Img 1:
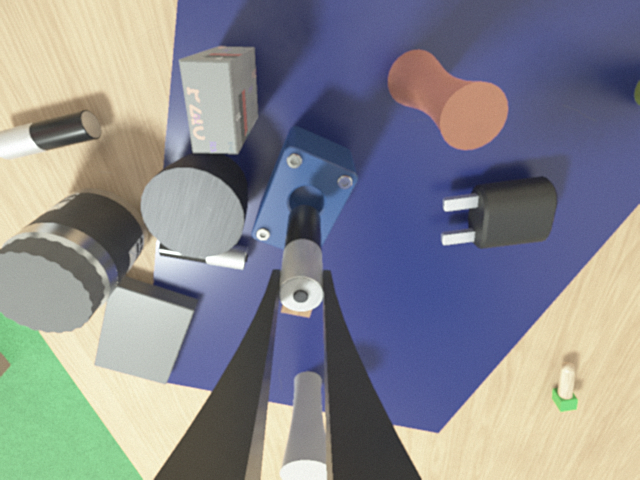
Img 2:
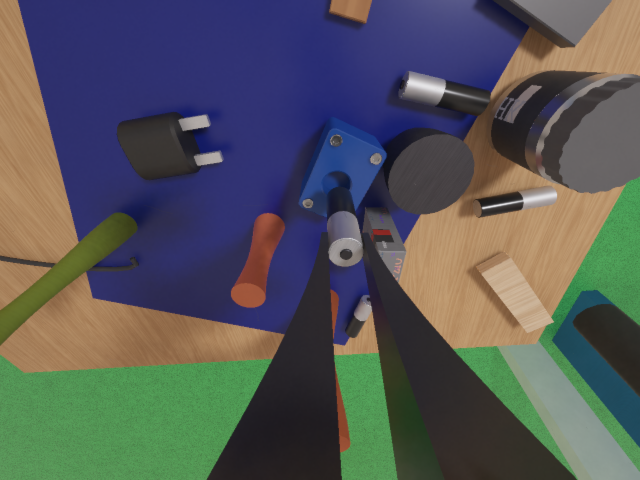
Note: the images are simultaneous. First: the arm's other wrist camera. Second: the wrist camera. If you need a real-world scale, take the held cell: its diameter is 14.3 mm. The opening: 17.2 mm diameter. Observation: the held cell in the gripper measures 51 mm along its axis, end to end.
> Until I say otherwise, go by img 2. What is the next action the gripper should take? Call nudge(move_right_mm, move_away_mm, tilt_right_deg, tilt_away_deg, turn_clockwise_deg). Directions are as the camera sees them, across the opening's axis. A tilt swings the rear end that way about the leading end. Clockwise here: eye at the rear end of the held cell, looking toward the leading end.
nudge(-0.6, -0.5, 0, 0, 0)
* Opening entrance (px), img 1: (306, 203)
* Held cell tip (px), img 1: (304, 219)
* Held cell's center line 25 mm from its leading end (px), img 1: (302, 251)
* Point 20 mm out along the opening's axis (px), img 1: (305, 223)
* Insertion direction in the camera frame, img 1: [0.01, -0.53, 0.85]
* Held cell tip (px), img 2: (339, 198)
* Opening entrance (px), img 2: (336, 185)
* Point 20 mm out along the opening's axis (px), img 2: (338, 200)
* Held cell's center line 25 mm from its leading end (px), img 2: (342, 221)
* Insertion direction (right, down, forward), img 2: [0.01, -0.56, 0.83]
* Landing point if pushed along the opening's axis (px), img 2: (337, 186)
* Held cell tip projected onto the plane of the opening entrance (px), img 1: (305, 202)
